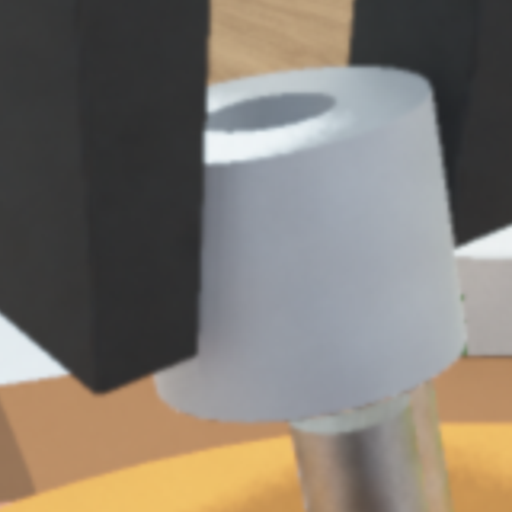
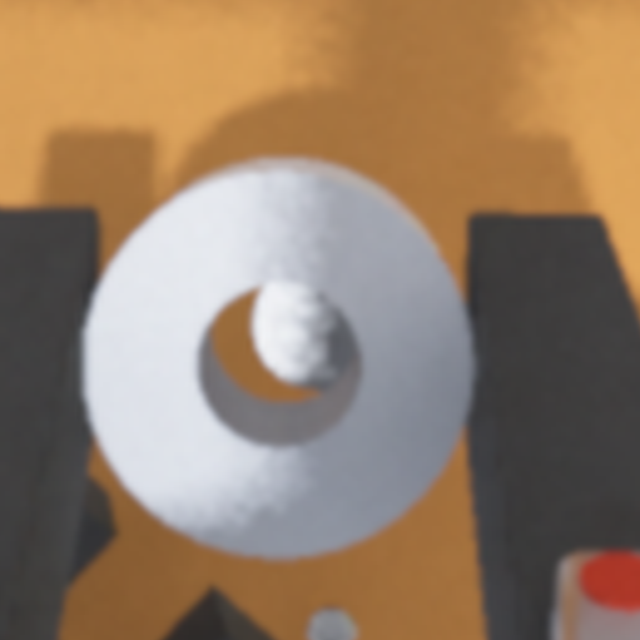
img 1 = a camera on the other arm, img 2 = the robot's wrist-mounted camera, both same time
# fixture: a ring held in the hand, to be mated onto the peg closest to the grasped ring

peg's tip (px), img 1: [348, 407]
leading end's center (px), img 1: [312, 362]
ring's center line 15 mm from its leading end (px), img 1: [280, 184]
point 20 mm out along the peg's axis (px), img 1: [306, 175]
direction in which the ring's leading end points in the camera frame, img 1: [0.14, 0.88, 0.46]
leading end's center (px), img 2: [284, 329]
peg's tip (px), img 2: [323, 323]
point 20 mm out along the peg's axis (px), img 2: [319, 356]
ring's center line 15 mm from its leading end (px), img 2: [280, 355]
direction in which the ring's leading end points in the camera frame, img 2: [0.01, -0.07, 1.00]
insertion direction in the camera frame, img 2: [0.02, -0.07, 1.00]
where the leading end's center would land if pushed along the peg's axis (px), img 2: [286, 322]
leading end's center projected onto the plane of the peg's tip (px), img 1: [322, 419]
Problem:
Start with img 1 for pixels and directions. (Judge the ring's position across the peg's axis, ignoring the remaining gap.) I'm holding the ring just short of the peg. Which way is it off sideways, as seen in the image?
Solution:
Left.
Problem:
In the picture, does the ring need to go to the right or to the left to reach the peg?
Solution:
It needs to go to the right.
